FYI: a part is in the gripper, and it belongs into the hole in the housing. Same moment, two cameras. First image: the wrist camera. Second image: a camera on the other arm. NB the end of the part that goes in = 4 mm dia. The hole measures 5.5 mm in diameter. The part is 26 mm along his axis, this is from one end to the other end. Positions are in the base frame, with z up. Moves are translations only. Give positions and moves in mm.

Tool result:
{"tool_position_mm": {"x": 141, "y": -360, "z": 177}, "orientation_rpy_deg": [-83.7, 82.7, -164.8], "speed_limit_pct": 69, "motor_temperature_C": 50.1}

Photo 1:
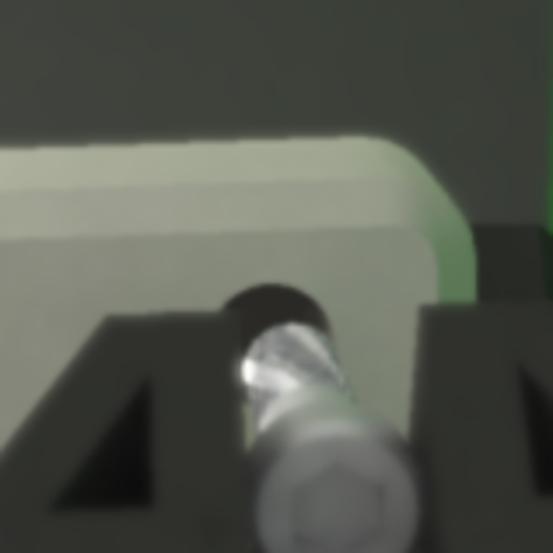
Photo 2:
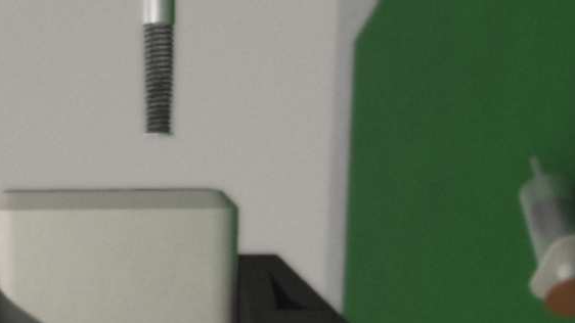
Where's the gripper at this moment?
{"x": 141, "y": -360, "z": 177}
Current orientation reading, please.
[-83.7, 82.7, -164.8]
